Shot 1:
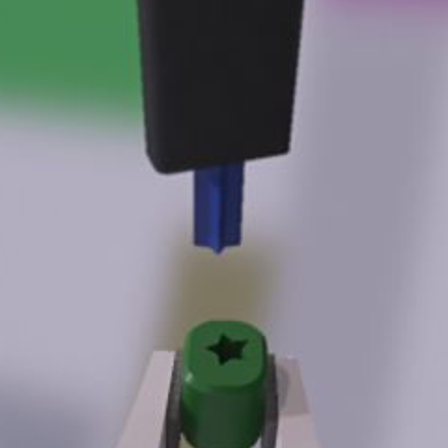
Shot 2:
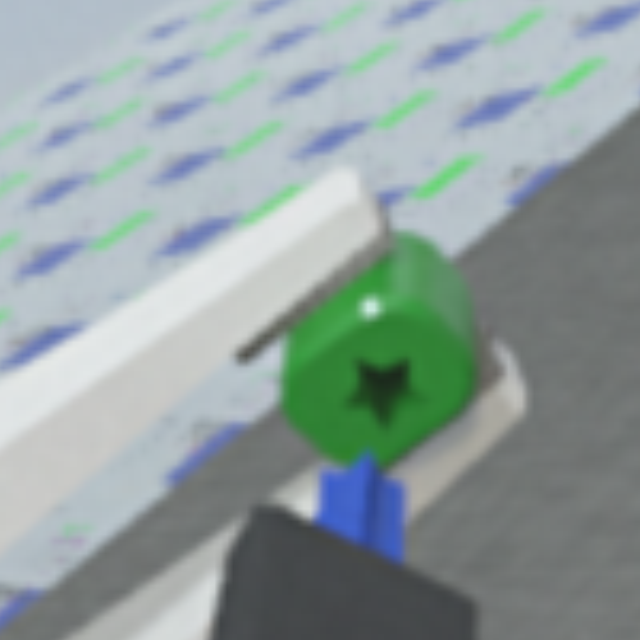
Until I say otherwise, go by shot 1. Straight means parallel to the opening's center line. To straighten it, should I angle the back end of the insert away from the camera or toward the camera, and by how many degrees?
Away from the camera, 2 degrees
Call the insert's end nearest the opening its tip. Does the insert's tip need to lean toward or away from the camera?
It needs to lean toward the camera.
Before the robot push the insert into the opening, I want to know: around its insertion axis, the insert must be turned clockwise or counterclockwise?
Clockwise
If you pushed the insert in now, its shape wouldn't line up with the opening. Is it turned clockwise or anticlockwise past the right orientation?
It's turned anticlockwise past it.
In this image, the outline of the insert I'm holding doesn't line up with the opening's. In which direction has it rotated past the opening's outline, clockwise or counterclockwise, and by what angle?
Counterclockwise, 23°.
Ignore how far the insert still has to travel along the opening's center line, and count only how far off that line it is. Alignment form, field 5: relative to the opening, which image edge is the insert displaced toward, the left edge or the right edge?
Left edge
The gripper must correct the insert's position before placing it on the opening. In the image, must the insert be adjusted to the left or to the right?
To the right
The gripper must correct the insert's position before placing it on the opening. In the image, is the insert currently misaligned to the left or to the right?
To the left
